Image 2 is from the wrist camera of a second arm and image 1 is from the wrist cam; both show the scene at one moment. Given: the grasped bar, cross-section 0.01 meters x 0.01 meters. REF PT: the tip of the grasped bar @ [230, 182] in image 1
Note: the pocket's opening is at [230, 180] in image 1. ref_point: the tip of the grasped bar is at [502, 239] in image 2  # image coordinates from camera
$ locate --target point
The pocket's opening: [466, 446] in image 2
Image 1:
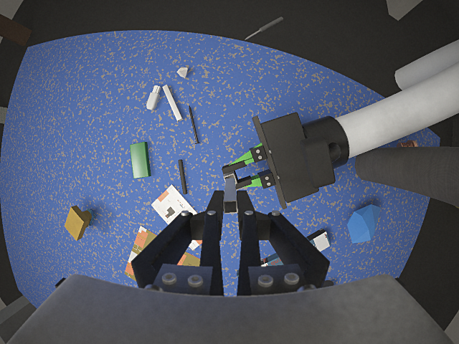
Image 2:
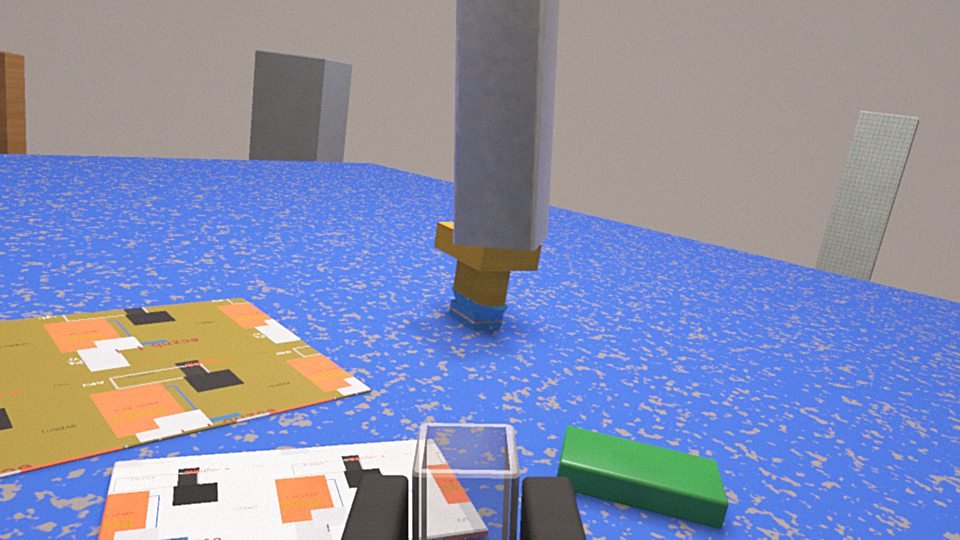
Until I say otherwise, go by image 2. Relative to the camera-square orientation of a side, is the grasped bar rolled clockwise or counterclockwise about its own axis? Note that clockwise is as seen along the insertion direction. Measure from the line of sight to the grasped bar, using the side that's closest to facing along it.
clockwise
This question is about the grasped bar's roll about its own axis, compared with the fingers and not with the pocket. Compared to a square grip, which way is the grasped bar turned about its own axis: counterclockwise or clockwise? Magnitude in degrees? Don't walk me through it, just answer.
4 degrees counterclockwise
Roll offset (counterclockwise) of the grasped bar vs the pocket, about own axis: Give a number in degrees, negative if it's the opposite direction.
-16
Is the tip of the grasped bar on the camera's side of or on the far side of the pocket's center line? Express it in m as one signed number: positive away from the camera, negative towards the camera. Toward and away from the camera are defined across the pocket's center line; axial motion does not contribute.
-0.0014
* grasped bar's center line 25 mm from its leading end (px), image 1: [230, 188]
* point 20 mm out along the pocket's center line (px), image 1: [230, 184]
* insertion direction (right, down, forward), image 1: [0.00, -0.20, 0.98]
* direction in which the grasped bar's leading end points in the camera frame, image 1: [0.00, -0.20, 0.98]
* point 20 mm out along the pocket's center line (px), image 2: [469, 308]
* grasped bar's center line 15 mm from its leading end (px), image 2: [506, 115]
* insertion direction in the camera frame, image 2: [-0.02, 0.97, 0.25]
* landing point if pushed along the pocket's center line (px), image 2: [495, 452]
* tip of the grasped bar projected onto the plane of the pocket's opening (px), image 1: [230, 177]
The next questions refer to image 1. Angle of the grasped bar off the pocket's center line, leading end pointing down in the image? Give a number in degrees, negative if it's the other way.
0
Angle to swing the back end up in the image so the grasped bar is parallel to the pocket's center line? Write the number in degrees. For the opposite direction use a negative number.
0
